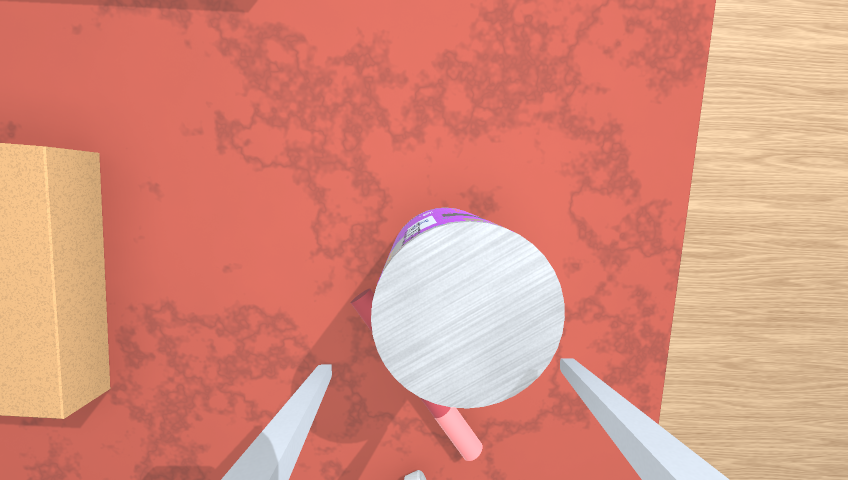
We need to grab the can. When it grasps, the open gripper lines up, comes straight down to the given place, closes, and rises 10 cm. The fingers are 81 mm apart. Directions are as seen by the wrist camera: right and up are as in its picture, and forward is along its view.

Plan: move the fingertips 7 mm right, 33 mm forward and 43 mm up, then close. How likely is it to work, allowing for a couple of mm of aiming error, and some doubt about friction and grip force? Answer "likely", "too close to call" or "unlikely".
too close to call
